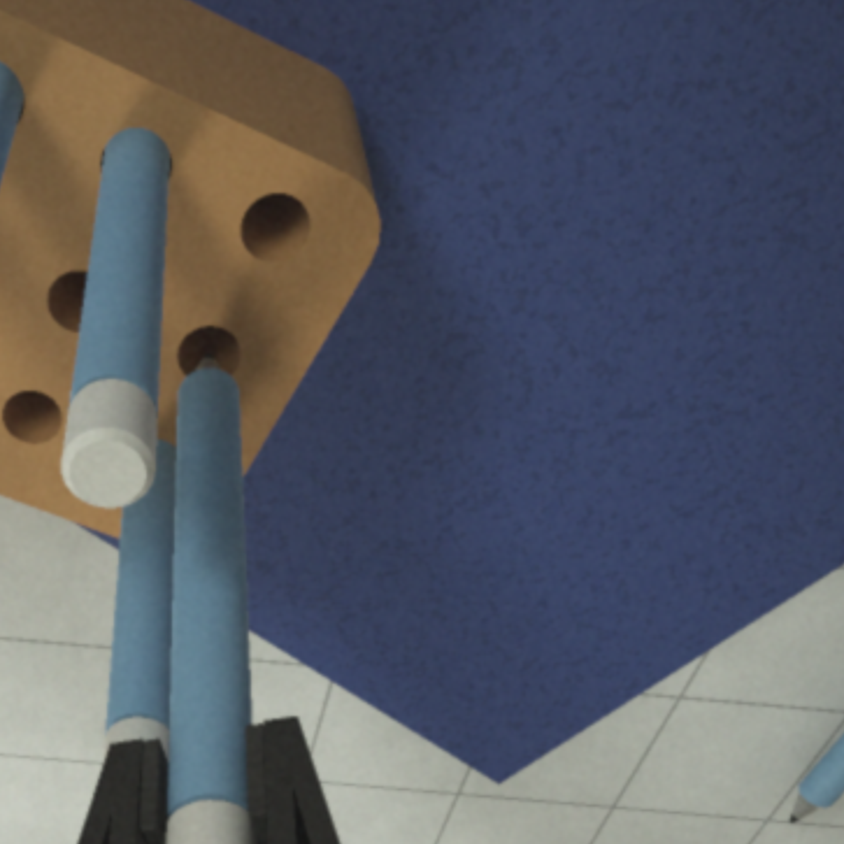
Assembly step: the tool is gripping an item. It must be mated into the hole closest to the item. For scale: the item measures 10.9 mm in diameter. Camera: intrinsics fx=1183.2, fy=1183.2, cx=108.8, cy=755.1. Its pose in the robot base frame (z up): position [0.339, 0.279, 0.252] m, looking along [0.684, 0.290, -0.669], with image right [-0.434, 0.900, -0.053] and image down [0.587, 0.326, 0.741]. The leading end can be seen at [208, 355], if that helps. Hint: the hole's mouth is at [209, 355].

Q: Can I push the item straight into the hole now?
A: Yes. It's lined up and straight, so push it straight in.
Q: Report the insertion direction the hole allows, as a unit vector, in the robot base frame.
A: [0.00, 0.00, -1.00]
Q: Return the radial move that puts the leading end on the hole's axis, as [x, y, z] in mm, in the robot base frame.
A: [0.0, 0.2, 0.0]
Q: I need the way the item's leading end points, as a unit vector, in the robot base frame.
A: [0.00, 0.00, -1.00]
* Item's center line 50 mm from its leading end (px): [209, 519]
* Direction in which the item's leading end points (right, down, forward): [0.05, -0.74, 0.67]
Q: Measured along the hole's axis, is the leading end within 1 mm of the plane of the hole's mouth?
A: Yes
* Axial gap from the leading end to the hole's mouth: 0.2 mm
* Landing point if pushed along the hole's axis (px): [208, 355]
